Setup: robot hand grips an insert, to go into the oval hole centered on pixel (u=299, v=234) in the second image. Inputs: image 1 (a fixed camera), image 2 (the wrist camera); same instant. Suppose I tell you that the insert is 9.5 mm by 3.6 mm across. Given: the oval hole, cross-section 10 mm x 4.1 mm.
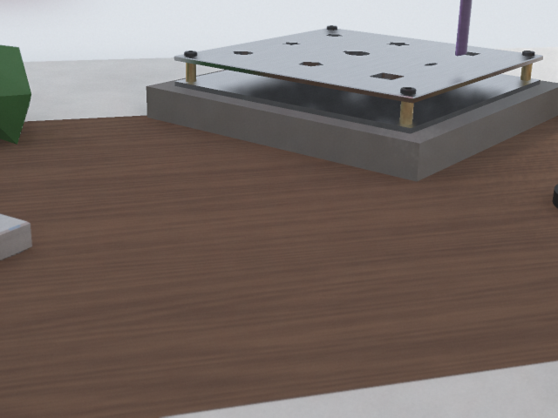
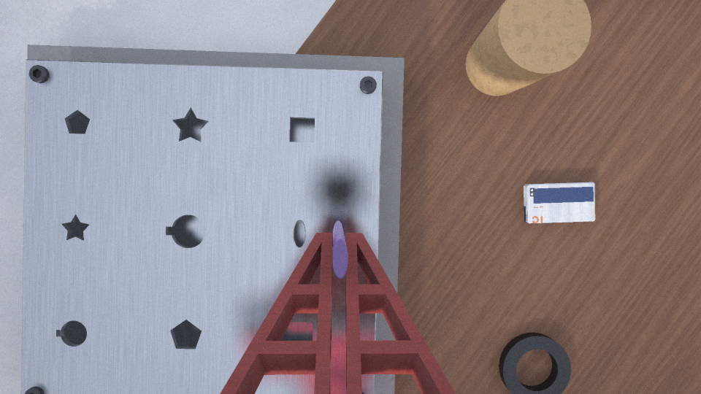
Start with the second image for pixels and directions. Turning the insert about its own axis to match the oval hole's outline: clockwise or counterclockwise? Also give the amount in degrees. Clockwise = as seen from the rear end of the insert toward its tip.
1° clockwise

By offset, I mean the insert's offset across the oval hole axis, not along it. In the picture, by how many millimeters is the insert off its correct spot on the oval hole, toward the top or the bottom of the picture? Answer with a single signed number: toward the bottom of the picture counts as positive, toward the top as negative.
-0.7 mm

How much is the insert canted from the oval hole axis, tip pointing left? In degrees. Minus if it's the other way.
1
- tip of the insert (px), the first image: (460, 54)
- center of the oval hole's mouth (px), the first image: (430, 64)
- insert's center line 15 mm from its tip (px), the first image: (464, 20)
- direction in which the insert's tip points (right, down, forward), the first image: [-0.02, 0.93, 0.36]
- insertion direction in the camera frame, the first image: [-0.02, 0.94, 0.34]
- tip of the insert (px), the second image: (338, 234)
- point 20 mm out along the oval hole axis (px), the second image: (293, 240)
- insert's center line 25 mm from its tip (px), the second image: (338, 243)
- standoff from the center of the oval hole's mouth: 6.1 mm
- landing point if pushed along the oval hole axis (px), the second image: (338, 232)
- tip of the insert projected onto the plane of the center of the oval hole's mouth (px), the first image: (459, 68)
